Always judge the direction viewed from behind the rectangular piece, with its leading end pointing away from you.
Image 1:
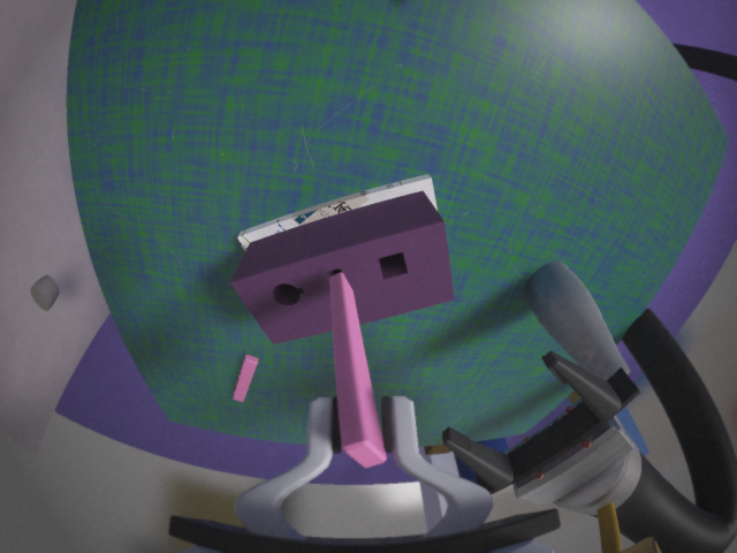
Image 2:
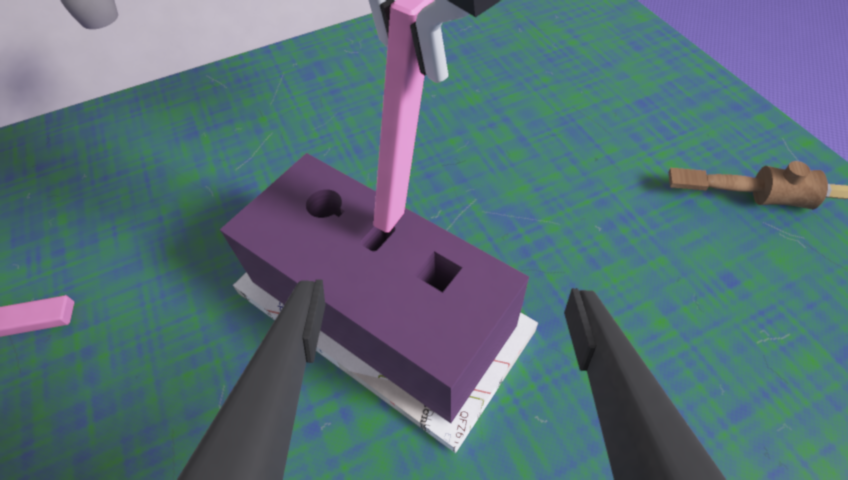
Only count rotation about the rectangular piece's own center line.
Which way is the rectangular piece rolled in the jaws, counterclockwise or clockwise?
counterclockwise
